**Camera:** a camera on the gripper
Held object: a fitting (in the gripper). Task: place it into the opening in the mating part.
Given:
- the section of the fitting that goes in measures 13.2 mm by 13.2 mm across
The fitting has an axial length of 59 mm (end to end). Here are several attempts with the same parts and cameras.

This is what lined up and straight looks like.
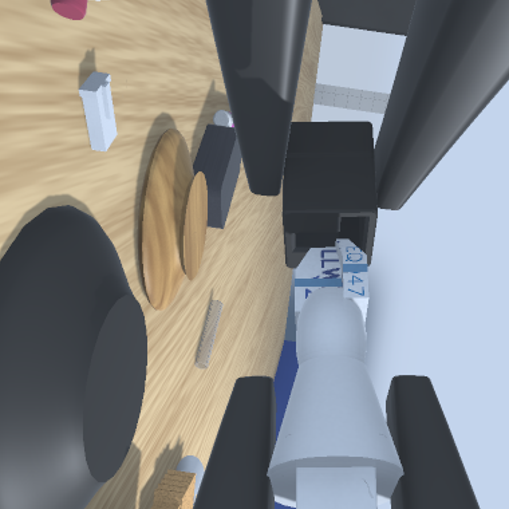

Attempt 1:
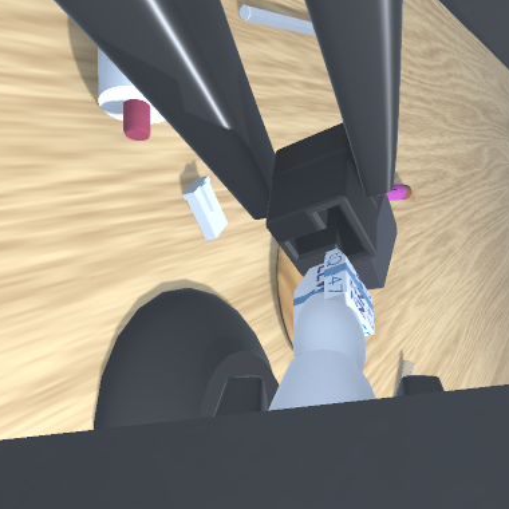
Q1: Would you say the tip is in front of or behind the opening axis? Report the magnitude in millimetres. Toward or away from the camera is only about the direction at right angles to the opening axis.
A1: Behind, 1.4 mm
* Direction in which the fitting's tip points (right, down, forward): [0.01, -0.84, 0.54]

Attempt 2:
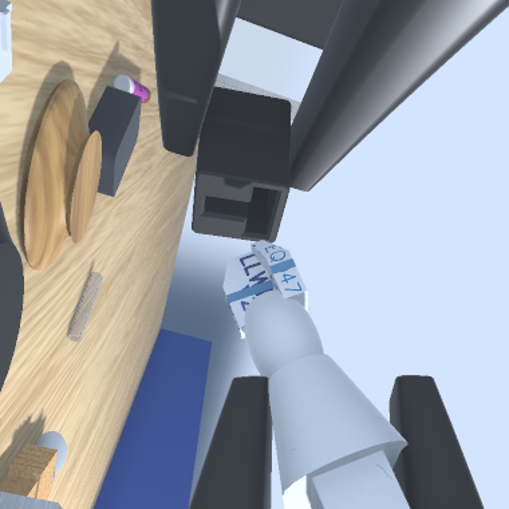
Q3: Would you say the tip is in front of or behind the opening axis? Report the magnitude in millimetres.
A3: Behind, 0.4 mm
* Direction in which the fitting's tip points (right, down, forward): [-0.37, -0.86, 0.34]

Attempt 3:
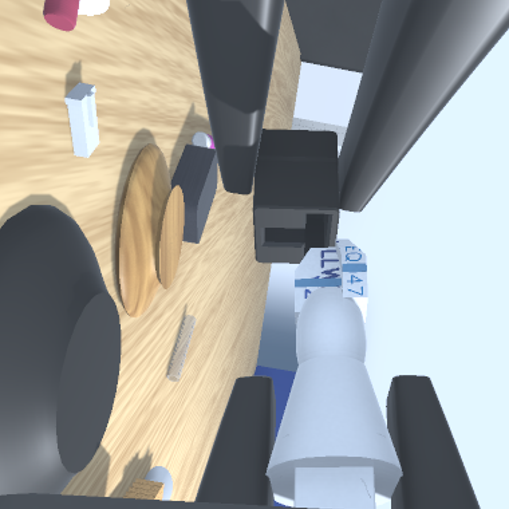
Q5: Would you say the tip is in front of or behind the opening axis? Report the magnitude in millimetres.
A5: In front, 7.7 mm
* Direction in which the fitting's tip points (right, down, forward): [0.00, -0.92, 0.40]

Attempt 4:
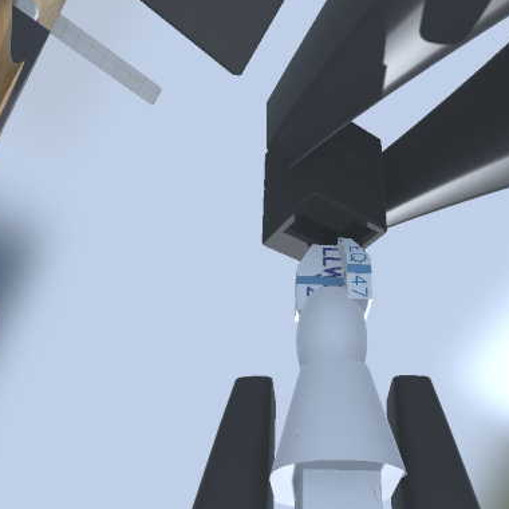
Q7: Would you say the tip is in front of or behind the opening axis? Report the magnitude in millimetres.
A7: Behind, 3.0 mm
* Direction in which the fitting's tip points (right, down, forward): [0.01, -0.93, 0.38]

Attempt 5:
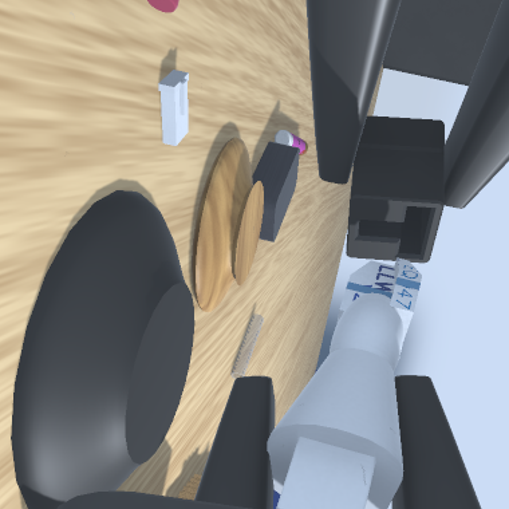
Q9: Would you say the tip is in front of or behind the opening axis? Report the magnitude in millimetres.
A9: Behind, 3.6 mm
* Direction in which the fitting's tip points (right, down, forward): [0.27, -0.82, 0.51]

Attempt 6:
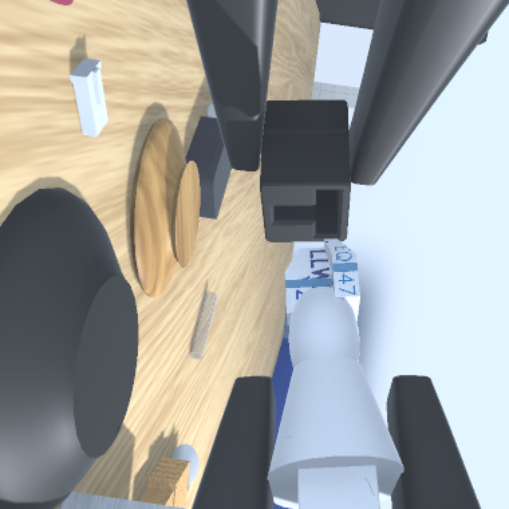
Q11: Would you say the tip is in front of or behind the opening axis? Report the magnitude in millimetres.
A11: In front, 2.0 mm
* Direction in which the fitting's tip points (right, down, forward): [-0.05, -0.91, 0.40]

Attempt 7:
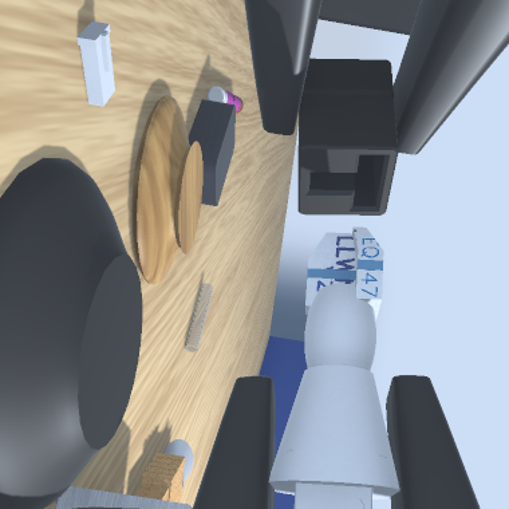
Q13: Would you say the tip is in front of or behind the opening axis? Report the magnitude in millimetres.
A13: Behind, 3.0 mm
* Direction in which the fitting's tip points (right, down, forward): [0.06, -0.97, 0.23]
